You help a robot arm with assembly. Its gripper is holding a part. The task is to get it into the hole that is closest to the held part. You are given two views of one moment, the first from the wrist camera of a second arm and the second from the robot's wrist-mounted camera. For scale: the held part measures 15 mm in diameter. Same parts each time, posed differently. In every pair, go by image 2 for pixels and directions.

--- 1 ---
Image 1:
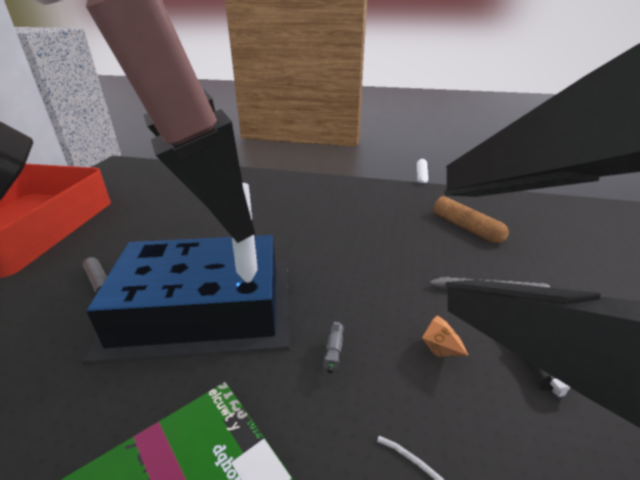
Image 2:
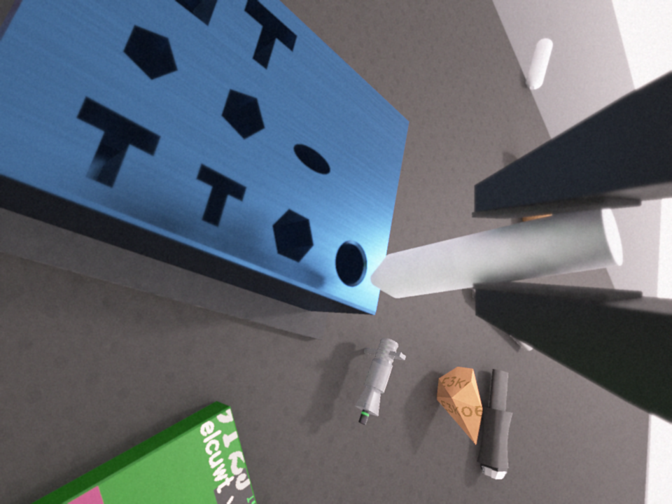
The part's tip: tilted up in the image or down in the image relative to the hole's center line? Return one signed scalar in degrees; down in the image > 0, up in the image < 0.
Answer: 7

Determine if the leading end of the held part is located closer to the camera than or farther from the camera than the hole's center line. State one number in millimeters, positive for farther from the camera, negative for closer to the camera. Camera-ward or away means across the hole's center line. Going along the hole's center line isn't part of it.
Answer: 0.2

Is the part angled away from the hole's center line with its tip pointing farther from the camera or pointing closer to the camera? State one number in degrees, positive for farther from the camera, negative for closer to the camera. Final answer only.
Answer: -2
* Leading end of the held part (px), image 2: [374, 279]

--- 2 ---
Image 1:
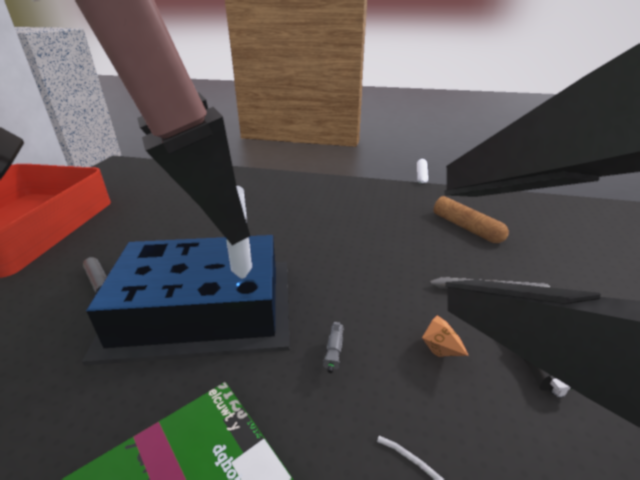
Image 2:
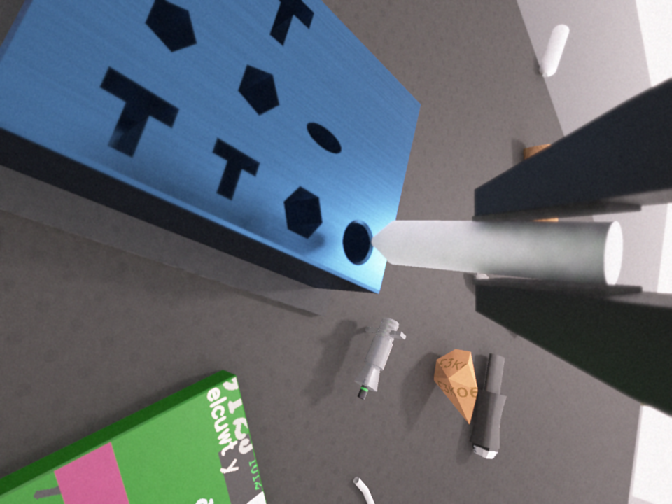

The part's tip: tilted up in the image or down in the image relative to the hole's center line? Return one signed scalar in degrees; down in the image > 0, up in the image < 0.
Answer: -4

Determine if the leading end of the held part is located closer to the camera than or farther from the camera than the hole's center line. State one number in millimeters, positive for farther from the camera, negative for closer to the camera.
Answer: -2.3

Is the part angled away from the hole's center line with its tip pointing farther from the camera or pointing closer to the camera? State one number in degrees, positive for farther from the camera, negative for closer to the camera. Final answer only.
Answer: 0
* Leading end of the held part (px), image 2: [376, 241]
